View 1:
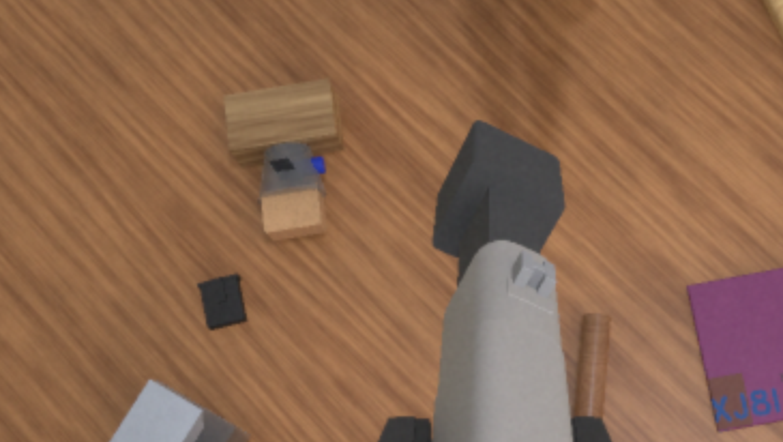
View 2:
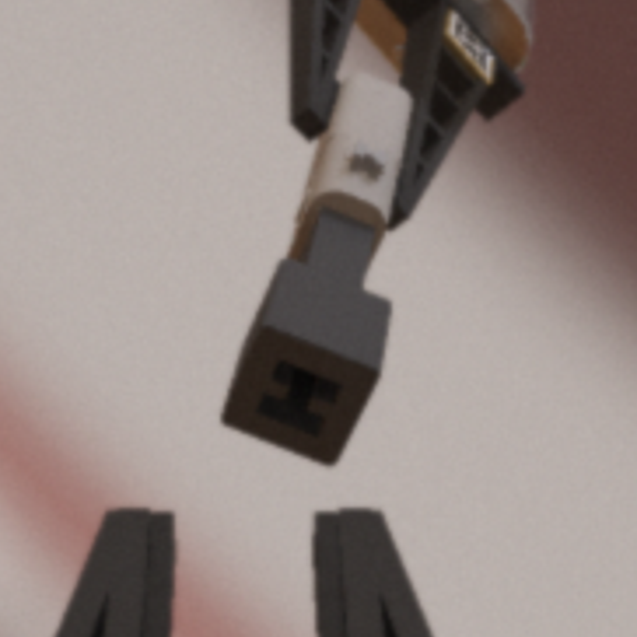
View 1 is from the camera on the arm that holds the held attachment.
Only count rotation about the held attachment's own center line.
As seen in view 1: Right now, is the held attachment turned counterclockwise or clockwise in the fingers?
clockwise
